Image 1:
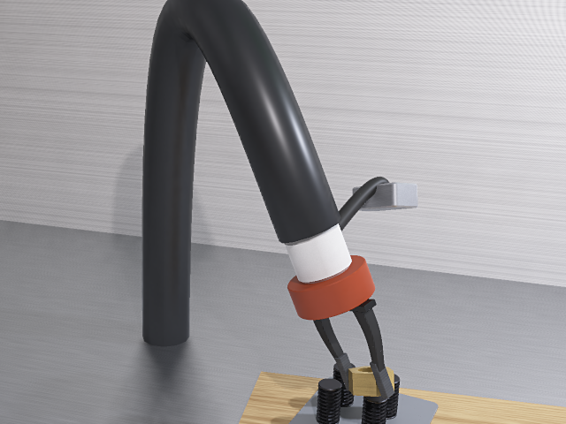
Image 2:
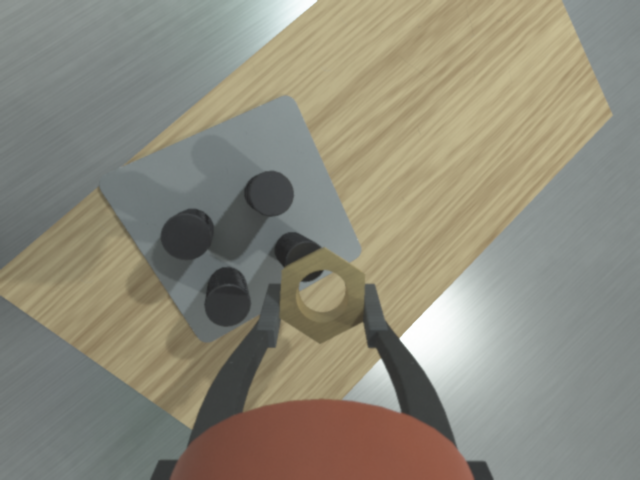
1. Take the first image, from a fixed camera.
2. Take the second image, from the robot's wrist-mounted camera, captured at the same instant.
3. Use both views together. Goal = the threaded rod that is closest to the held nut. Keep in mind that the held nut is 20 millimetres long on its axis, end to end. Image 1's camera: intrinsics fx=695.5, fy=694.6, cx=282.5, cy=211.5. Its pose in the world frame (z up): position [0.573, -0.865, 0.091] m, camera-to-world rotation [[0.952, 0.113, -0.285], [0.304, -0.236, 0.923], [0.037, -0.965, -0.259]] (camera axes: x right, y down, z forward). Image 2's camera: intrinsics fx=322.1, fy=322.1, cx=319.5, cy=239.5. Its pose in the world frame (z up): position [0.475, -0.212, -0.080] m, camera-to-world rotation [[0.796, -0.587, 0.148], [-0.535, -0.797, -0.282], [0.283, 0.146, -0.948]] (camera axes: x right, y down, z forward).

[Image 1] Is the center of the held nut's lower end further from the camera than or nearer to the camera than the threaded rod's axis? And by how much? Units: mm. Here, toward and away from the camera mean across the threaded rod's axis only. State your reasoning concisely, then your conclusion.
Image 1: leading end at (371, 391), threaded rod at (375, 395)
Image 2: leading end at (322, 288), threaded rod at (306, 262)
Let g be the gap along the axis, d the offset away from image 1's camera, and s the offset to the right in image 1
s ≈ -4.2 mm
In image 1 it looks 3.0 mm out along the axis: 0.87 g + 0.49 d = 3.0
In image 2 it looks 15.3 mm out along the axis: 0.32 g - 0.94 d + 0.08 s = 15.3
Solving: g = 10.8 mm, d = -13.0 mm
Answer: Nearer, 13.0 mm

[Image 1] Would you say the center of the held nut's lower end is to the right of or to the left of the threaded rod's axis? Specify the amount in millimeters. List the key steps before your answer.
Leading end at (371, 391), threaded rod at (375, 395)
Gap along the axis ≈ 10.7 mm
Pushed straight on, it lands at (370, 402)
Its miss has a component of 4.5 px to the left
Scale that way ≈ 1.07 px/mm
Offset = 4.5 / 1.07 = 4.2 mm
Answer: Left, 4.2 mm

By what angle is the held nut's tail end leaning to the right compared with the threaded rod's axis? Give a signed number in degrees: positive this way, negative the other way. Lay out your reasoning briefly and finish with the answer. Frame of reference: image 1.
Leading end at (371, 391)
20 mm back along its center line: (370, 370)
If it were straight, that would be at (373, 372)
The difference has a component of 2.6 px to the left
At about 1.09 px/mm, that's 2.6 / 1.09 = 2.4 mm
Its tail end leans asin(2.4 / 20) = 7° that way, so its leading end points to the right
Answer: -7

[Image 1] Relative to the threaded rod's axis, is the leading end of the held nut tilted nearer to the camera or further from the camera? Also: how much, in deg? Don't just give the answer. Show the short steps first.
Leading end at (371, 391)
20 mm back along its center line: (370, 370)
If it were straight, that would be at (373, 372)
The difference has a component of 3.0 px further from the camera
At about 0.51 px/mm, that's 3.0 / 0.51 = 5.9 mm
Its tail end leans asin(5.9 / 20) = 17° that way, so its leading end points nearer to the camera
Answer: Nearer, 17°
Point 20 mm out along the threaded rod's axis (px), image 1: (377, 376)
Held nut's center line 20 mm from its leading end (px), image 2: (322, 296)
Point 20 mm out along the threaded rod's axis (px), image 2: (316, 270)
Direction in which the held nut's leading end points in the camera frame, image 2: [0.01, -0.01, 1.00]
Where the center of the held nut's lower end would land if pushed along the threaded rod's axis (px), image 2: (316, 283)

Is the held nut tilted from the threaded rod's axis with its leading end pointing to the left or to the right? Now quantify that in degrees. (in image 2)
Right, 17°

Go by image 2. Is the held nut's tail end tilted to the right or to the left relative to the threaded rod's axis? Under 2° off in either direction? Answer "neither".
Left
